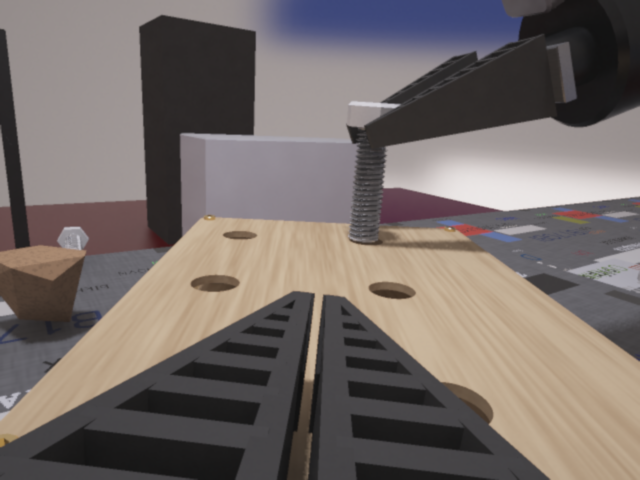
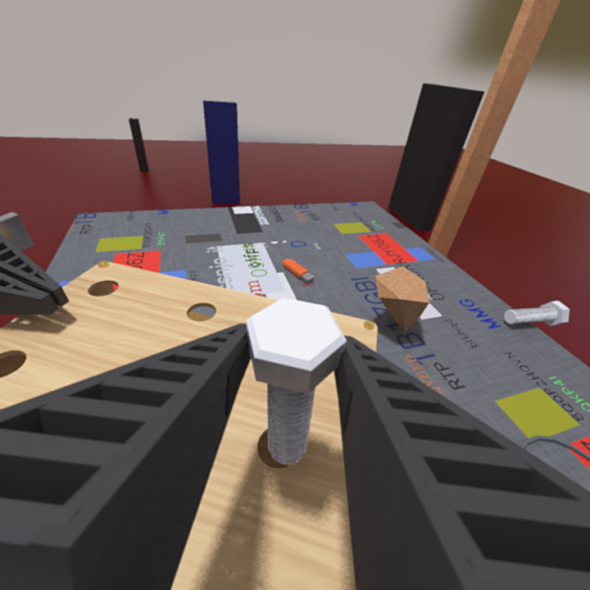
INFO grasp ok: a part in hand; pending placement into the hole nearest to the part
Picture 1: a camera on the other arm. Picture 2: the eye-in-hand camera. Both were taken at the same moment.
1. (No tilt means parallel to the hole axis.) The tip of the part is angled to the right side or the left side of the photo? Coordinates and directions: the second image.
It is angled to the right side.

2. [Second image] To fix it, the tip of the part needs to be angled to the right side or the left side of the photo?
It needs to be angled to the left side.

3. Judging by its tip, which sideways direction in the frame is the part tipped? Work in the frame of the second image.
Right

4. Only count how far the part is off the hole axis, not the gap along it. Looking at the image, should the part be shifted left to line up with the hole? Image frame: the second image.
Yes

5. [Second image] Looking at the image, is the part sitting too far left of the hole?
No

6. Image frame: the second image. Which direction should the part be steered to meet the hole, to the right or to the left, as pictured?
It should be steered to the left.
